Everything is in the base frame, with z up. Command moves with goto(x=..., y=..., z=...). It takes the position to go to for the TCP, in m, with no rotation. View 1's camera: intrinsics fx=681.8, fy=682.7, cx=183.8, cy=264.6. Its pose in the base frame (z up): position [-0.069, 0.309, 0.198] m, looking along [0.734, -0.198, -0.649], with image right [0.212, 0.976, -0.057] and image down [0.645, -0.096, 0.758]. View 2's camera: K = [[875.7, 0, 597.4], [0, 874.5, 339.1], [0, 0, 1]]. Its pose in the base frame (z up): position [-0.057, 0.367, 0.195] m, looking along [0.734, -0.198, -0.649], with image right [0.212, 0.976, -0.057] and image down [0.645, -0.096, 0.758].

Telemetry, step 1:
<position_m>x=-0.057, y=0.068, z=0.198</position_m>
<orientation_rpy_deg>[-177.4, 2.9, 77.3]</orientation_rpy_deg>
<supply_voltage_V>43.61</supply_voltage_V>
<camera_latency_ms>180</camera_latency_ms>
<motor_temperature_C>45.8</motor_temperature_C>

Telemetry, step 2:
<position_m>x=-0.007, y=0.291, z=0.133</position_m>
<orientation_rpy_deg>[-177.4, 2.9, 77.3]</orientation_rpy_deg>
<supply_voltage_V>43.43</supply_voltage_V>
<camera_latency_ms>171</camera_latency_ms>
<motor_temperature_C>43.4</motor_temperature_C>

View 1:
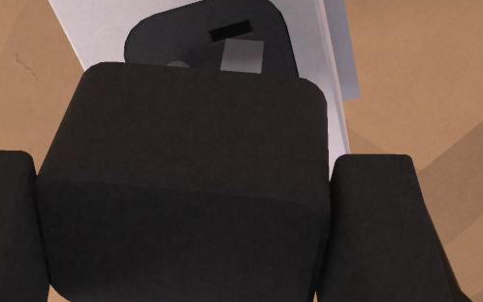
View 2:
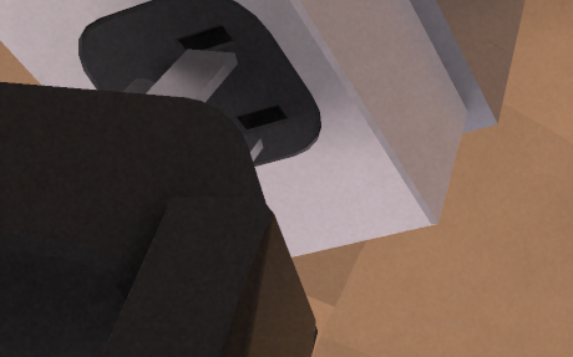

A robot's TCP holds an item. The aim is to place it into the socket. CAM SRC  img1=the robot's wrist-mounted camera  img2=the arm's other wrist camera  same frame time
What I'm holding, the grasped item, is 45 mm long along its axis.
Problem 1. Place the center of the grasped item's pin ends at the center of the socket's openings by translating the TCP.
goto(x=-0.006, y=0.291, z=0.130)
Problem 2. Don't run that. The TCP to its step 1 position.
goto(x=-0.057, y=0.068, z=0.198)
